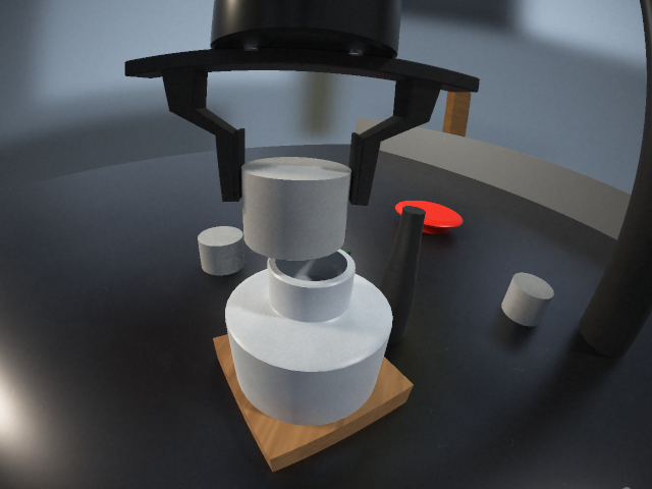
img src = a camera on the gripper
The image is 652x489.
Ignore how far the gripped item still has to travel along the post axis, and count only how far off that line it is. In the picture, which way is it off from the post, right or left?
left
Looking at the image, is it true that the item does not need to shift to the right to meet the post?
No
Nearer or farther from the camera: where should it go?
nearer
